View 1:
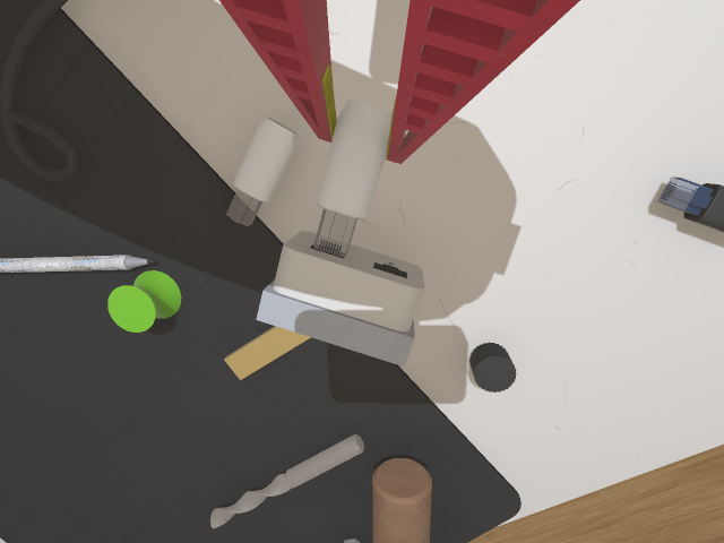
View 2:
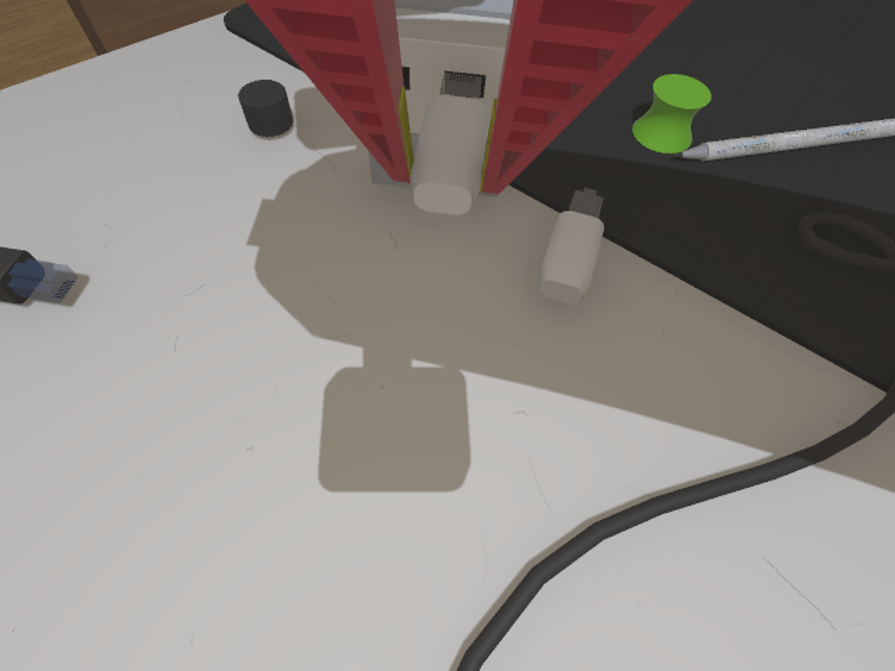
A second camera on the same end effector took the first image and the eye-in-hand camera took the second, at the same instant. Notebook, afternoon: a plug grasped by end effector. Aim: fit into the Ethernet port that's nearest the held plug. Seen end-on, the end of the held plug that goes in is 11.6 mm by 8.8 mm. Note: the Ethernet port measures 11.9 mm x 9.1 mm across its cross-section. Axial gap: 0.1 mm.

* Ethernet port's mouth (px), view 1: (328, 250)
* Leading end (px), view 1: (330, 251)
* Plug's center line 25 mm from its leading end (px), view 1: (349, 183)
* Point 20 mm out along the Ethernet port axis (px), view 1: (343, 197)
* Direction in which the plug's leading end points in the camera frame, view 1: [-0.28, 0.91, 0.30]
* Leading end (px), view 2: (462, 84)
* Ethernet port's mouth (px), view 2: (464, 84)
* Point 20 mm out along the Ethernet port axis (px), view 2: (457, 125)
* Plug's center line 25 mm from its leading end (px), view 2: (453, 136)
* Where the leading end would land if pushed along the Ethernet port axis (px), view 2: (462, 84)
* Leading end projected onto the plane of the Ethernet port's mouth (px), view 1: (330, 251)
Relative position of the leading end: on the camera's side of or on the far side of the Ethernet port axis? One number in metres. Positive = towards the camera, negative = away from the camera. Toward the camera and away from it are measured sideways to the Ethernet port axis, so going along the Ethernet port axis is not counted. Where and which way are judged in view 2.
0.000
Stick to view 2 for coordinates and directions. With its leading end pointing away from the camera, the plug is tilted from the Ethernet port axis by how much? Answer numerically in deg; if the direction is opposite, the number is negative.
0.0
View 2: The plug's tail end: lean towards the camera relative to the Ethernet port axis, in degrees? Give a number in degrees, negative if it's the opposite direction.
0.0
